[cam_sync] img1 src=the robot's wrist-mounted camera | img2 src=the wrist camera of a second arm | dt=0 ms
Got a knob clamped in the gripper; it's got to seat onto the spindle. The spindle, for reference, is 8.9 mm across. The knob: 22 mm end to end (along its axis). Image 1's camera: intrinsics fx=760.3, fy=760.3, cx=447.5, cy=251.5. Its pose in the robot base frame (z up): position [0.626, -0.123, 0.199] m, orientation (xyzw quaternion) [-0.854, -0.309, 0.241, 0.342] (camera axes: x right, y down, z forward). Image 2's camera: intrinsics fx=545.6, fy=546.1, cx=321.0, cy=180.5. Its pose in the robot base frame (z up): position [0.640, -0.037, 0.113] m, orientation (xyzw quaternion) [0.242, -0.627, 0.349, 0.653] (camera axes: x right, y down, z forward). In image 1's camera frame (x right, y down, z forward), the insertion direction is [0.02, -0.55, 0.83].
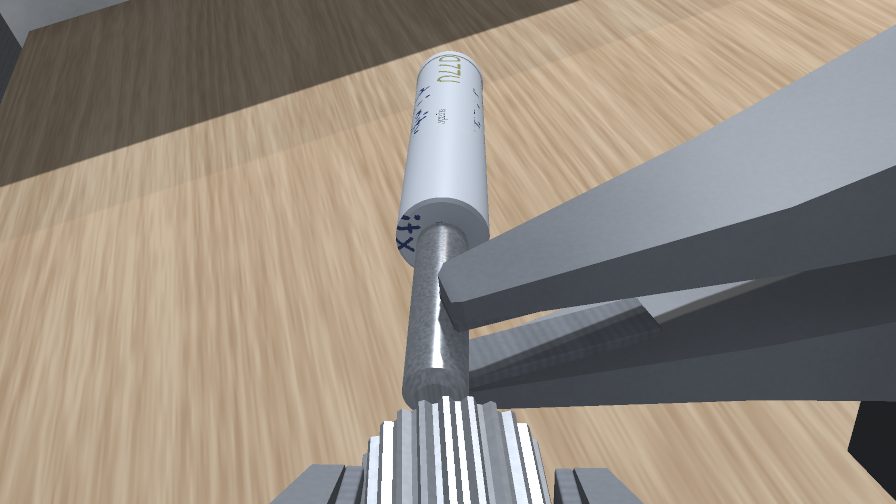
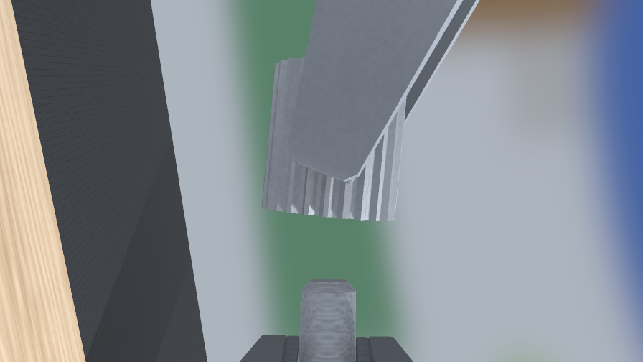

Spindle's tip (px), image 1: [435, 400]
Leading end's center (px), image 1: [451, 466]
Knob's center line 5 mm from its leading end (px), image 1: [454, 498]
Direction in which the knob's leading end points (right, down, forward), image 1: [-0.05, -0.47, 0.88]
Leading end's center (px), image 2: [328, 212]
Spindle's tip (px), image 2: [328, 280]
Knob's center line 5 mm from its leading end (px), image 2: [331, 181]
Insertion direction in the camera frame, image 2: [-0.01, 1.00, -0.08]
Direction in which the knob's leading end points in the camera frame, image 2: [-0.09, 1.00, 0.00]
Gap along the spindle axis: 10.8 mm
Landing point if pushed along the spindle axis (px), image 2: [327, 282]
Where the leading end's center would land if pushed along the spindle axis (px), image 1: [453, 400]

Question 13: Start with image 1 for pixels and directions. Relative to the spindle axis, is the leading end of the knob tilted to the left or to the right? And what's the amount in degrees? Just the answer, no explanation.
3.8 degrees left

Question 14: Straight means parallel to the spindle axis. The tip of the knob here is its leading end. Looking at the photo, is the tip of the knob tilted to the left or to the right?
To the left.

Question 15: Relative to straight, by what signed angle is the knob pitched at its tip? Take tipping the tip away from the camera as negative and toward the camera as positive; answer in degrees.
-5.3°

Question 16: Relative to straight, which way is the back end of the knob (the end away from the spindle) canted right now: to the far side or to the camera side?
Camera side

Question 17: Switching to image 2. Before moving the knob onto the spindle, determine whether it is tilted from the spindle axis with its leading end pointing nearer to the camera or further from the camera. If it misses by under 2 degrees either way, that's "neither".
Further

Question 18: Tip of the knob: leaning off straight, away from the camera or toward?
Away

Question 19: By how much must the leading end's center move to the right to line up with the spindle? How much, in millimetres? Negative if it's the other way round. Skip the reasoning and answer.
0.2
